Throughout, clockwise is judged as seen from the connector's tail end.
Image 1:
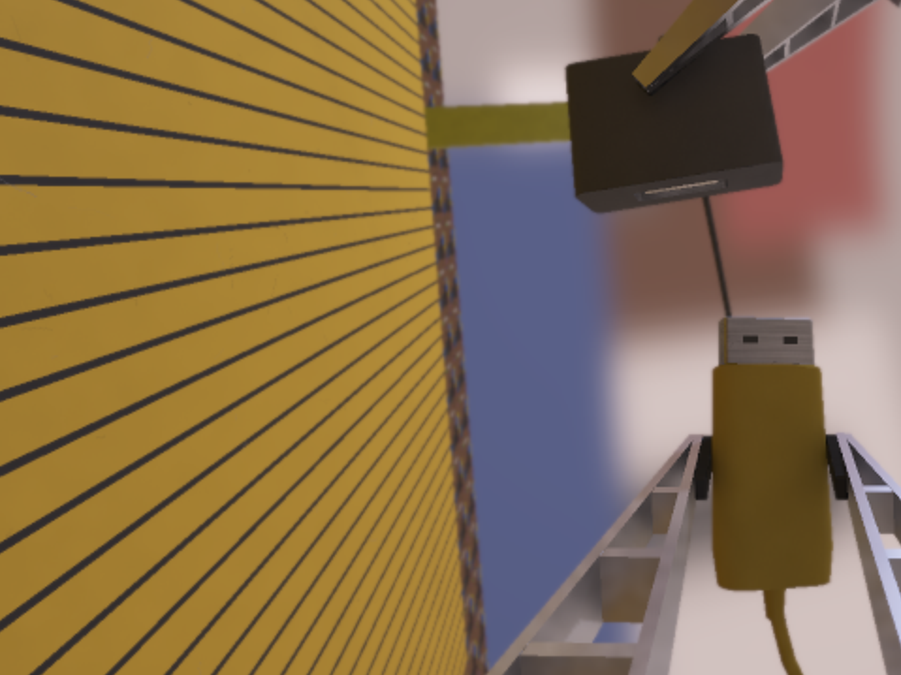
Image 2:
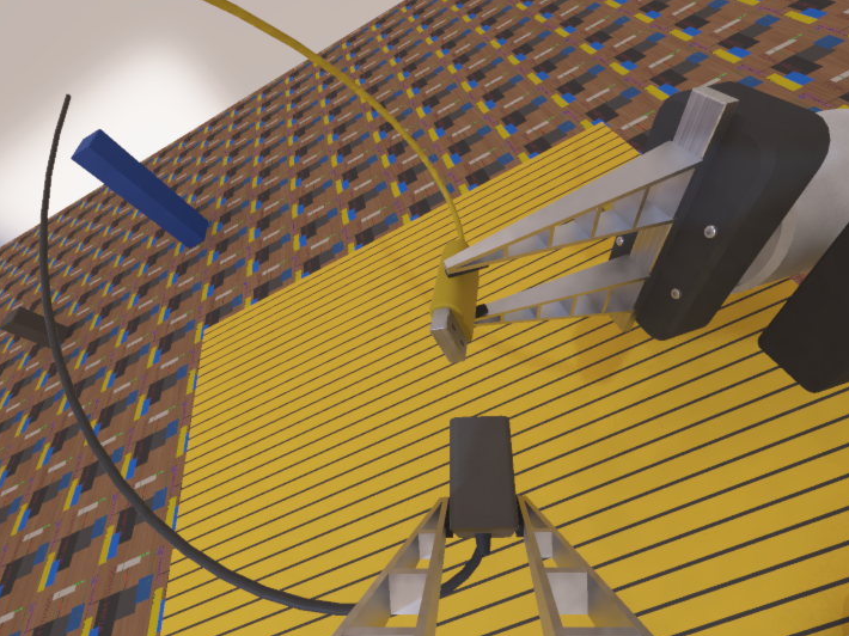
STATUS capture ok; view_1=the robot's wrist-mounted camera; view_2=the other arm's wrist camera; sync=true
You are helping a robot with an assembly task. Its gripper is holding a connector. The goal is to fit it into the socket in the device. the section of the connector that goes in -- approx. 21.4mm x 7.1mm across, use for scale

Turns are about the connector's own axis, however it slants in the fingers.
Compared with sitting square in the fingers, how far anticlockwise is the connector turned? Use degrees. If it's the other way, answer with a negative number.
-17
